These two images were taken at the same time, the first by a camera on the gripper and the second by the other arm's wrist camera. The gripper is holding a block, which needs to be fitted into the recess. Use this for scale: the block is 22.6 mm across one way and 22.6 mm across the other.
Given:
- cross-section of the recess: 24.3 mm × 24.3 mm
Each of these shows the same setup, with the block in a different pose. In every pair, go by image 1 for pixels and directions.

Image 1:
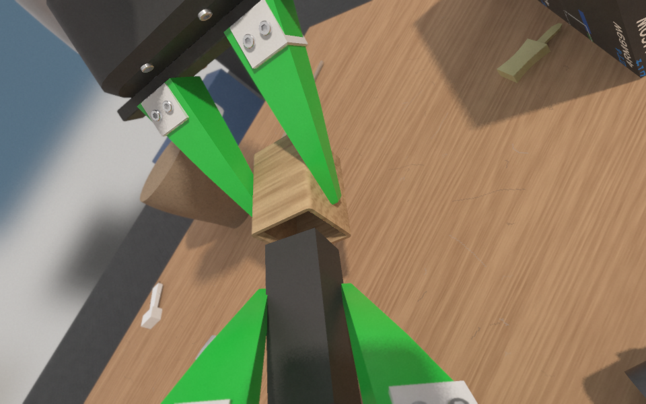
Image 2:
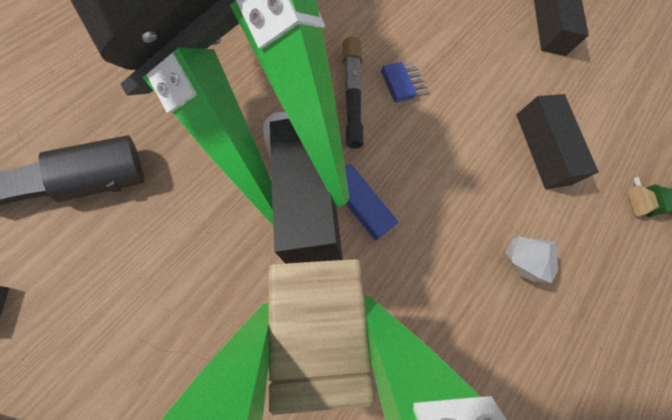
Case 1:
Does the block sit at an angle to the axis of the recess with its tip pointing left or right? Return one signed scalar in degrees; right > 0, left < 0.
-1.2
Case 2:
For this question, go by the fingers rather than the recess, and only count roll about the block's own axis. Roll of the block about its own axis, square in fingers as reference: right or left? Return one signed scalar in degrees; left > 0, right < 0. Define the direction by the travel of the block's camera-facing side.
27.3
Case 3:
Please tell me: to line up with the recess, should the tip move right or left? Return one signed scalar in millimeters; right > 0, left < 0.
0.1
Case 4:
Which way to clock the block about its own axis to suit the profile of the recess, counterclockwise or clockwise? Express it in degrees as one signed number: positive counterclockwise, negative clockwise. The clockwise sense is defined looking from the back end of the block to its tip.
9.4
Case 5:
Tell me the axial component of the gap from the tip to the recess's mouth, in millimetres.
6.6 mm

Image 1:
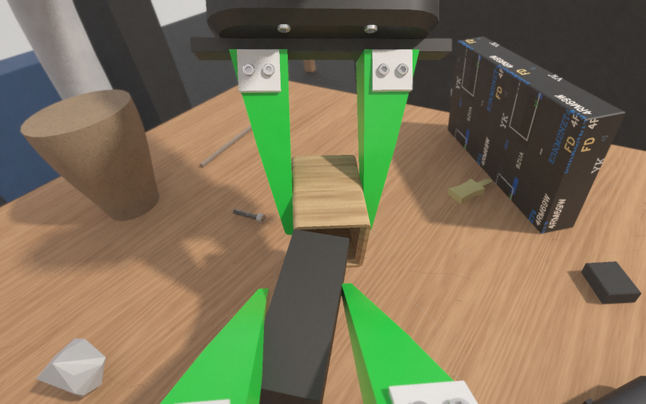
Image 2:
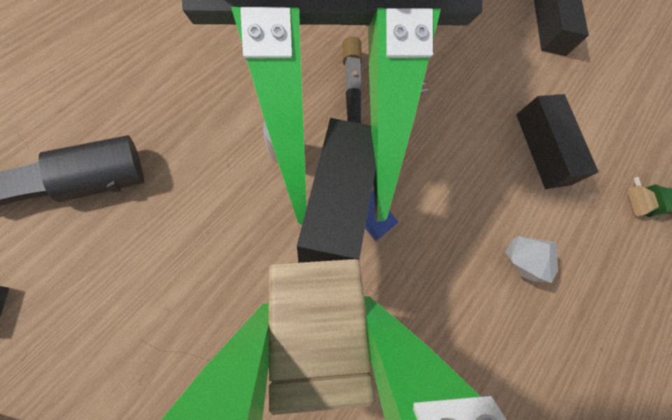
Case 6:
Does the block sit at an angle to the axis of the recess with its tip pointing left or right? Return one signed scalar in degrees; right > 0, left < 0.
15.6
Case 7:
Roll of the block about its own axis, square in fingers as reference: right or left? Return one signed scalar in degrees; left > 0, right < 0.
0.0
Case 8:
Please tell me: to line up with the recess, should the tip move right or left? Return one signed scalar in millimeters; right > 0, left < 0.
4.1
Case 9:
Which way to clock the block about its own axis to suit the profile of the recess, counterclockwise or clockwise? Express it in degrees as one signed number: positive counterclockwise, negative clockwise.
-1.5
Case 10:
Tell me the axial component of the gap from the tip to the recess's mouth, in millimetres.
3.2 mm

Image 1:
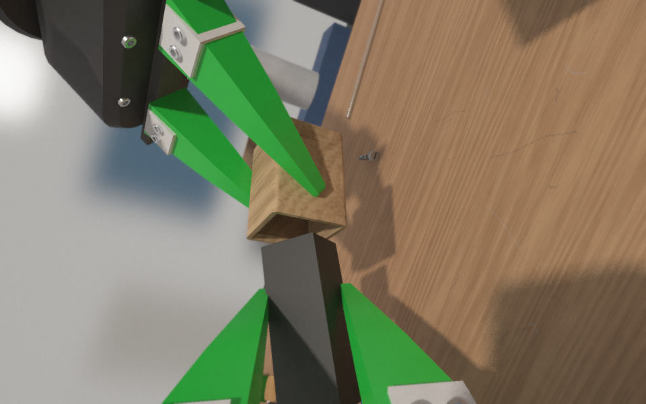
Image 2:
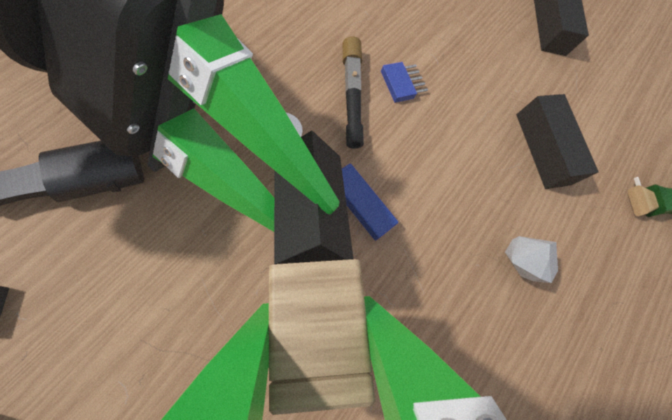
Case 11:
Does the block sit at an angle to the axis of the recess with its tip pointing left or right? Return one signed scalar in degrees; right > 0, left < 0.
-8.5
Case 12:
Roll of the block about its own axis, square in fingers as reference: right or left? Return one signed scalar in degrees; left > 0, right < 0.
26.5
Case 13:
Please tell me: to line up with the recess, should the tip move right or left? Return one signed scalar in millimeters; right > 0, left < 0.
-2.0
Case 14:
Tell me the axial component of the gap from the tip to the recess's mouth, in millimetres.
4.8 mm

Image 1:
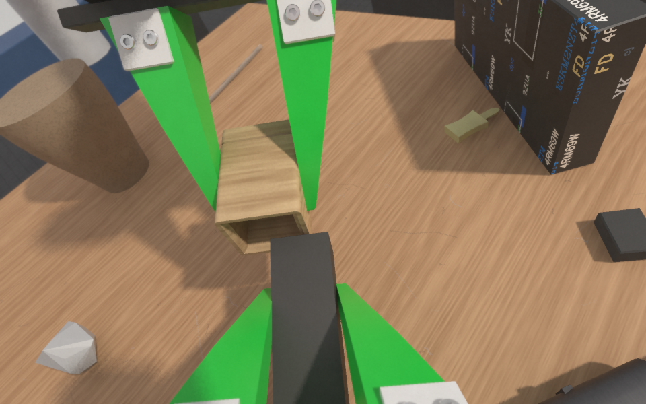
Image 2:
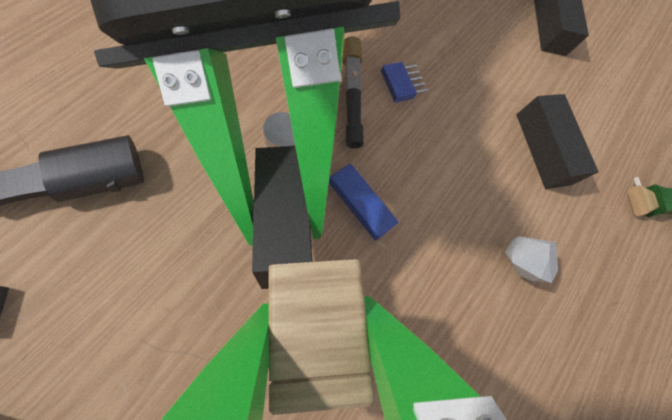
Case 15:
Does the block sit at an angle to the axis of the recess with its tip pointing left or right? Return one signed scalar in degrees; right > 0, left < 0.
-0.6
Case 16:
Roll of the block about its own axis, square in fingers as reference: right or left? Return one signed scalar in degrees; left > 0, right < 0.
8.2
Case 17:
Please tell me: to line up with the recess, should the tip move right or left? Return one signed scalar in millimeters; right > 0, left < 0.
-14.2
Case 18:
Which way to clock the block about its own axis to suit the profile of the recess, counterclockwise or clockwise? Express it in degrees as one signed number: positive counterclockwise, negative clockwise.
0.9
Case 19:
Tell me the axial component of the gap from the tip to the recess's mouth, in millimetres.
1.7 mm

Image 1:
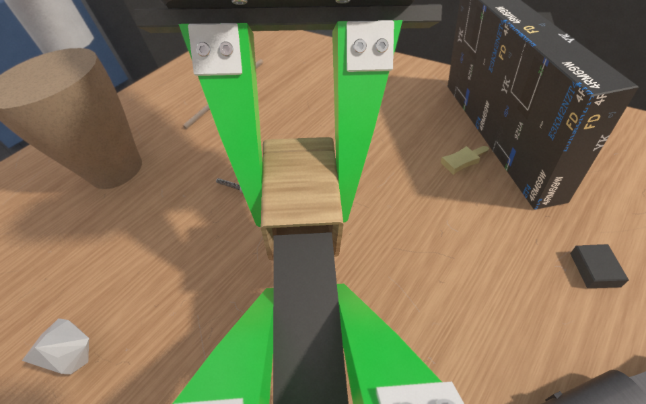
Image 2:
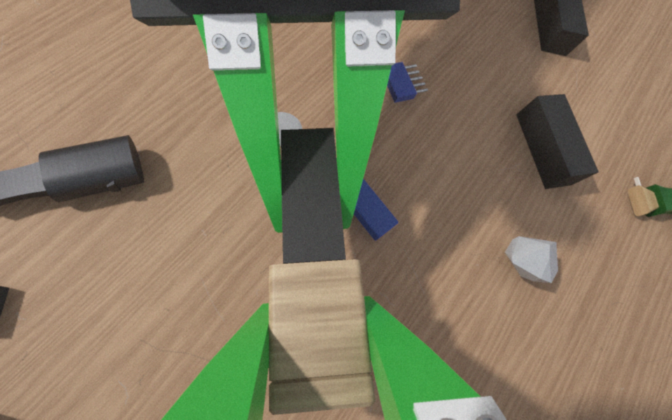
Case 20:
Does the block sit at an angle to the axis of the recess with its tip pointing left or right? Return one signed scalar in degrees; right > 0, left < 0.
0.0
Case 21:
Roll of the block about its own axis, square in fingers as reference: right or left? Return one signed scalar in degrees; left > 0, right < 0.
0.0
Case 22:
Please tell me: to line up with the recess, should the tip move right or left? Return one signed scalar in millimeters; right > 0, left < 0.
0.0
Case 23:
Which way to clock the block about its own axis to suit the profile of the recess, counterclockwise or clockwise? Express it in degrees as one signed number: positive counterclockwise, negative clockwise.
0.0
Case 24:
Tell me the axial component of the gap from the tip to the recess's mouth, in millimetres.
1.7 mm

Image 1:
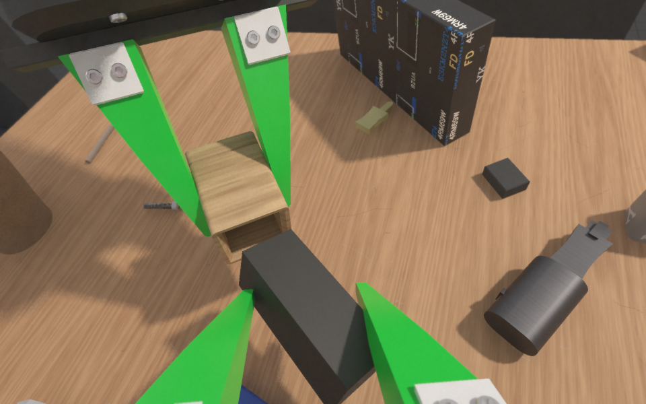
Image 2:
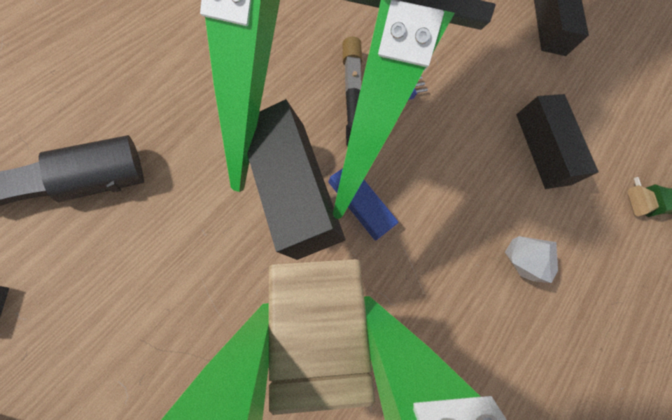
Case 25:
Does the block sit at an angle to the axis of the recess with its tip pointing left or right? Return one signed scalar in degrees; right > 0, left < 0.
-14.8
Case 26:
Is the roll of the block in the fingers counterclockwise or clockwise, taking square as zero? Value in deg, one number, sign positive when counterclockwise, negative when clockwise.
-14.9
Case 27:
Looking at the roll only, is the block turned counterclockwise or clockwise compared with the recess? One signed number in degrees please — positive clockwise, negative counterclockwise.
17.6
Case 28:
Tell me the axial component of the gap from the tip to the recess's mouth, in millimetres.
10.8 mm
